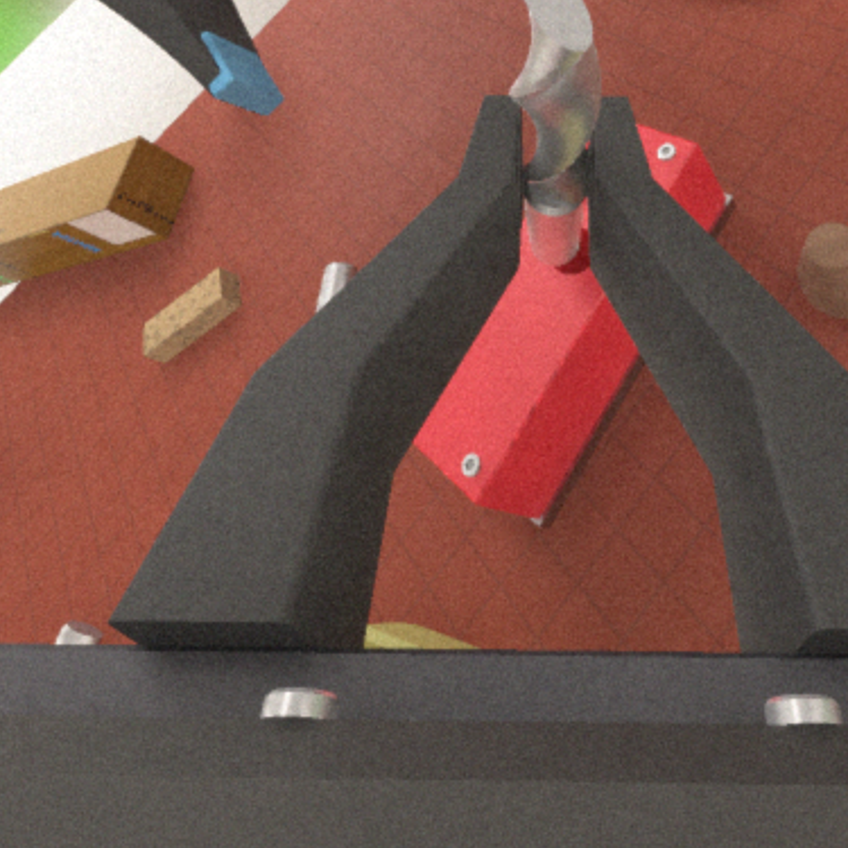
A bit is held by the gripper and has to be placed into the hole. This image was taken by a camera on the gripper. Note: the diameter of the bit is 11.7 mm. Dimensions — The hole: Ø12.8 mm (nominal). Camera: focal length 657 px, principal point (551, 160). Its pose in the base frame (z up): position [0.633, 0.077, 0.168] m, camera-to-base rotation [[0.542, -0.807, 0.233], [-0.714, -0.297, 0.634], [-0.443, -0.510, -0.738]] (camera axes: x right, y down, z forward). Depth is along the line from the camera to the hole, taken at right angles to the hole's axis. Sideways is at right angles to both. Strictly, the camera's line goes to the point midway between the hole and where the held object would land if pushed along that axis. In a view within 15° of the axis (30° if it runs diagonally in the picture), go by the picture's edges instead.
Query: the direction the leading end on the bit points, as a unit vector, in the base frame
[-0.07, 0.48, -0.87]

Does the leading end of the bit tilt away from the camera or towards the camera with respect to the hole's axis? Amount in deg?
28° away

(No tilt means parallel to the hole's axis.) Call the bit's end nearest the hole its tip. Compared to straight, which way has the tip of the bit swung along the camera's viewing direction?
Away from the camera

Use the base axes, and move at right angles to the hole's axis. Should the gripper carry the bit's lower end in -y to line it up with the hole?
yes

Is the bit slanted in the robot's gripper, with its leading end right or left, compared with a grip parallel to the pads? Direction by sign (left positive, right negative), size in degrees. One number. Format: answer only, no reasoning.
0

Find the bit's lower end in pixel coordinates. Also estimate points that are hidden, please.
(554, 242)

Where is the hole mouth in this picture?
(574, 250)

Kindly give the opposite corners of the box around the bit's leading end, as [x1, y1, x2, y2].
[535, 223, 574, 261]

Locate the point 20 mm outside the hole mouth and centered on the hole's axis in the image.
(537, 214)

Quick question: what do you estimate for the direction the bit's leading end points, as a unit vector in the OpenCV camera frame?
[0.00, 0.36, 0.93]

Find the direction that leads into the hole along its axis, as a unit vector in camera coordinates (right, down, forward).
[0.44, 0.51, 0.74]

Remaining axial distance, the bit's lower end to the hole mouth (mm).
6.9 mm

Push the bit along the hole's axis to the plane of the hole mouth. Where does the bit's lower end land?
(566, 254)

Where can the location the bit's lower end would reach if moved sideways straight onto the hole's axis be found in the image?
(562, 238)
